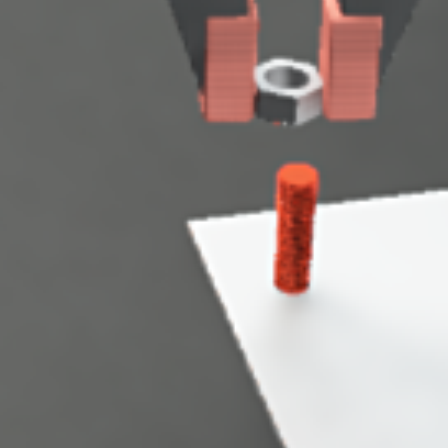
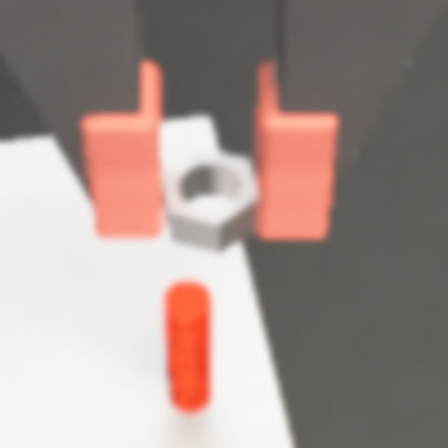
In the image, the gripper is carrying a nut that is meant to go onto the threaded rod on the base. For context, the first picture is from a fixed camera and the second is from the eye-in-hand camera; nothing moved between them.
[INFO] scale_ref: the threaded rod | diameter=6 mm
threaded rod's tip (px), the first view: (298, 174)
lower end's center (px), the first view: (284, 107)
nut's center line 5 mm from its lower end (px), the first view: (287, 78)
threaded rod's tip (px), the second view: (187, 297)
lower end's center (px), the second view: (211, 219)
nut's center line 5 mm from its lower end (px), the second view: (209, 186)
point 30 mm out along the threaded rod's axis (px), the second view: (180, 99)
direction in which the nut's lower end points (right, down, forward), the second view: [0.04, 0.52, 0.85]
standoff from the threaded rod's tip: 12.1 mm
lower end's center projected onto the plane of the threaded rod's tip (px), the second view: (212, 290)
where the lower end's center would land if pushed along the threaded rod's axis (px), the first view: (279, 178)

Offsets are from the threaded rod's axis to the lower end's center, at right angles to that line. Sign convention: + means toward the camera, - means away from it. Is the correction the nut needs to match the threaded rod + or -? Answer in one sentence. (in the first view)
The correction is -.

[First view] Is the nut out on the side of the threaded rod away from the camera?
No

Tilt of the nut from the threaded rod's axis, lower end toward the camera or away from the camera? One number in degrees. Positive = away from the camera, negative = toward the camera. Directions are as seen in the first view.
0

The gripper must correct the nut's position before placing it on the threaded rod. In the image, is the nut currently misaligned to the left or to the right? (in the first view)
To the left

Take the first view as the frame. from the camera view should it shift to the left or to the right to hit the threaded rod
to the right

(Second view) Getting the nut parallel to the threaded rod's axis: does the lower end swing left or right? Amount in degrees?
left, 2 degrees
